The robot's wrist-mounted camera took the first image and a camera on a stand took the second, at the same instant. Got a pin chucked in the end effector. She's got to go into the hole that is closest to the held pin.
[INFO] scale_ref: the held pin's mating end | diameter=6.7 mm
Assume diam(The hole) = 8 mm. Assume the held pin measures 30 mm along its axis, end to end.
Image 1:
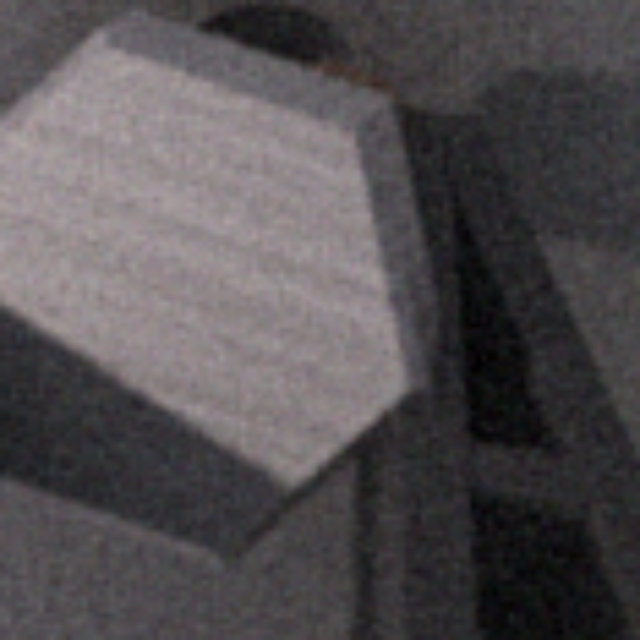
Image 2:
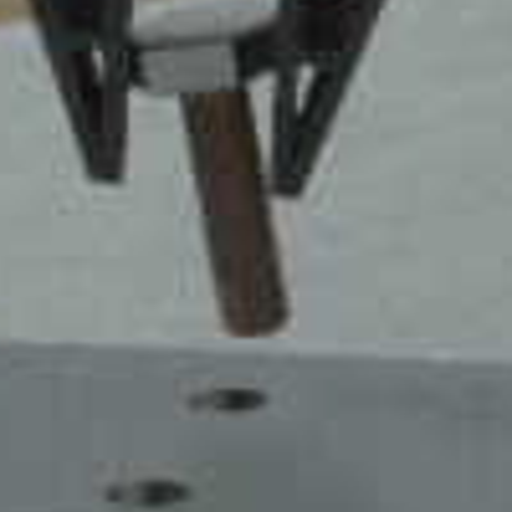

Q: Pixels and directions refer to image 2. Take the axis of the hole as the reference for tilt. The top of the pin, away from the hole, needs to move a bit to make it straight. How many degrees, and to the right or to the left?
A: 8.5° to the right
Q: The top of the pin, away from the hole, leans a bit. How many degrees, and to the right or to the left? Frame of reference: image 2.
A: 8.5° to the left
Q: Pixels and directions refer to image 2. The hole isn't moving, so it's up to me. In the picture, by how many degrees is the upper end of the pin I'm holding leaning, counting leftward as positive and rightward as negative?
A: 8.5°
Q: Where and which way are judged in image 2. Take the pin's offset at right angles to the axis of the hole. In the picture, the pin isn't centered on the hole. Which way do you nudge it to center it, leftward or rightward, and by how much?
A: Leftward, 3 mm
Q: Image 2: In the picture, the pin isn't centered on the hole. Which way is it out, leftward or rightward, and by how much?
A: Rightward, 3 mm
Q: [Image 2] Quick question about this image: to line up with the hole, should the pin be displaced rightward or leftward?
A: It should be displaced leftward.
